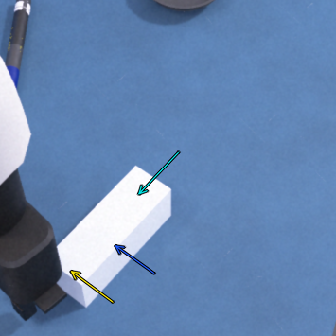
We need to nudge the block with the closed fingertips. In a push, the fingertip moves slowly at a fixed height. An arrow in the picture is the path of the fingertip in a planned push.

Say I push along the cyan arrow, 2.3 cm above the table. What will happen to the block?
It slides along with almost no turn.
